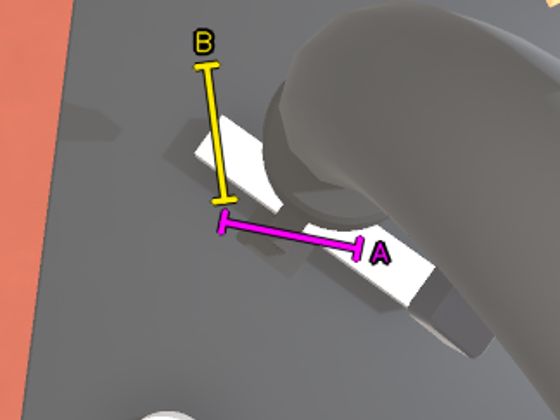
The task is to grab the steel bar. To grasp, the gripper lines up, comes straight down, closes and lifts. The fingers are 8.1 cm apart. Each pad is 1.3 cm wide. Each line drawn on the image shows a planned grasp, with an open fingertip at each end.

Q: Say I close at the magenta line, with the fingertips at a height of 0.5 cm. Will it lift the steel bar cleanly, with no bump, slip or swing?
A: No
